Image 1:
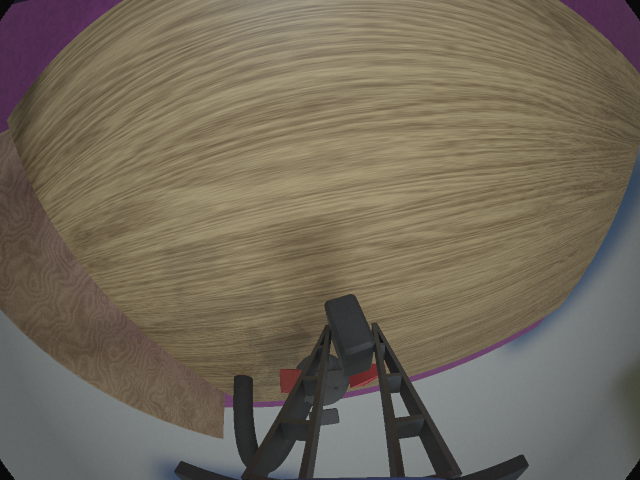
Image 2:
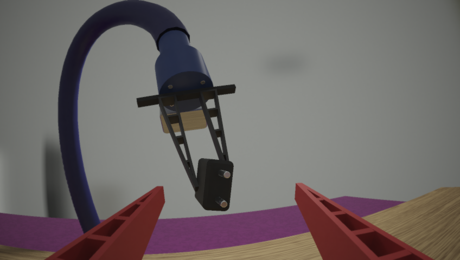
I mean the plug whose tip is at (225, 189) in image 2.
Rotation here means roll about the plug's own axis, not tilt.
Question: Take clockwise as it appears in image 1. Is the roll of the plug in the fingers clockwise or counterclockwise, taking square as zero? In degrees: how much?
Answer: 17° counterclockwise
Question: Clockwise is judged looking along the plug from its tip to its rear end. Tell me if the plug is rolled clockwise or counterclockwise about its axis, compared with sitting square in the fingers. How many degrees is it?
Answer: 17° clockwise
